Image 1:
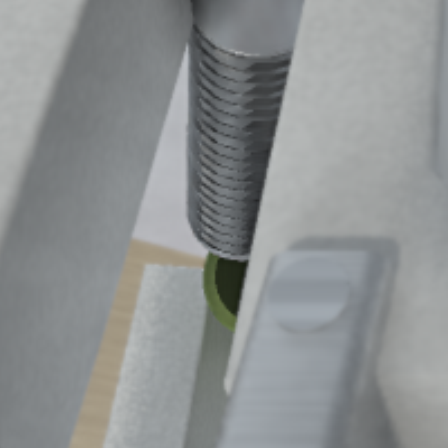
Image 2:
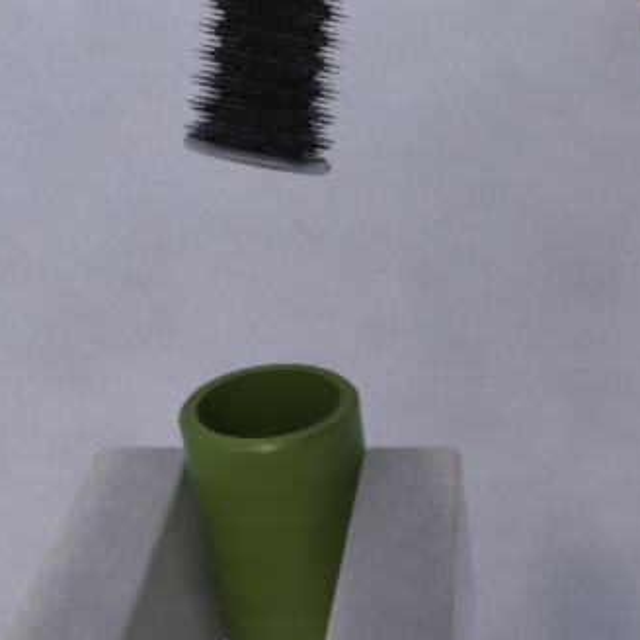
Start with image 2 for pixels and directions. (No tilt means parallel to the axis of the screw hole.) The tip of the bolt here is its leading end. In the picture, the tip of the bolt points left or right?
left
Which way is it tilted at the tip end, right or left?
left
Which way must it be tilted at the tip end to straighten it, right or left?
right
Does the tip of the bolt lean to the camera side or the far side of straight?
It leans to the camera side, by 13°.
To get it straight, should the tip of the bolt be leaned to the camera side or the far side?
Lean it 13° to the far side.
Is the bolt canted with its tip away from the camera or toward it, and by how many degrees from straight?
Tip toward the camera, 13°
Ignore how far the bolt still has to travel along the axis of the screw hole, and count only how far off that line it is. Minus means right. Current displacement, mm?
-2.3 mm
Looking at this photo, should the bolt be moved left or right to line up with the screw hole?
It should be moved left.
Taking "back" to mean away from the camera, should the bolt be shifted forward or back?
forward
